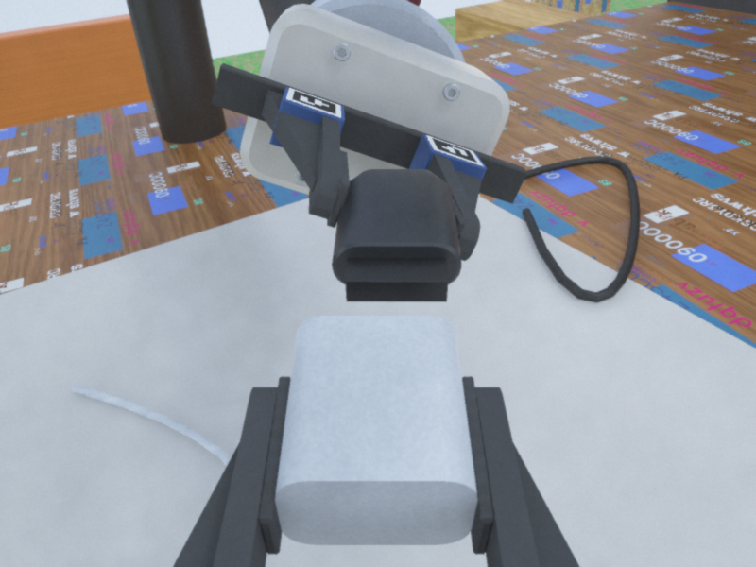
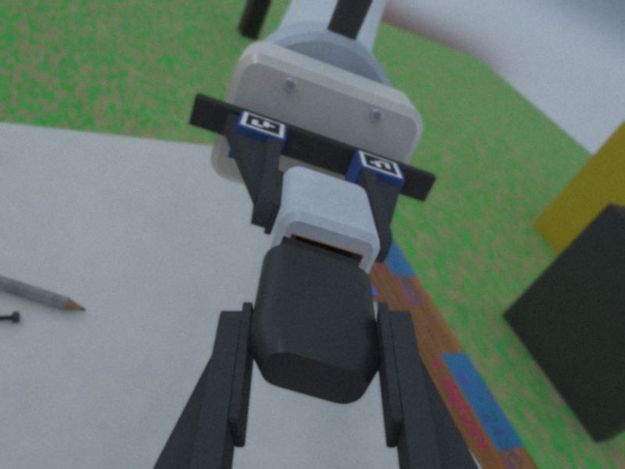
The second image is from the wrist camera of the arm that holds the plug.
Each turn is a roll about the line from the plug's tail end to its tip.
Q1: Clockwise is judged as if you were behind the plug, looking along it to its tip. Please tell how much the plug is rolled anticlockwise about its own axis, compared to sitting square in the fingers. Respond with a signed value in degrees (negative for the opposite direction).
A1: -21
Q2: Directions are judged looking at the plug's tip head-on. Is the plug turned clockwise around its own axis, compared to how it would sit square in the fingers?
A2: No
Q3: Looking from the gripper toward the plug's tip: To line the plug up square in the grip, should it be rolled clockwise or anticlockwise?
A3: Anticlockwise
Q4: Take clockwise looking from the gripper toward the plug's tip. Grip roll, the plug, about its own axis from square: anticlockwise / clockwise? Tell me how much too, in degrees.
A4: Clockwise, 21 degrees
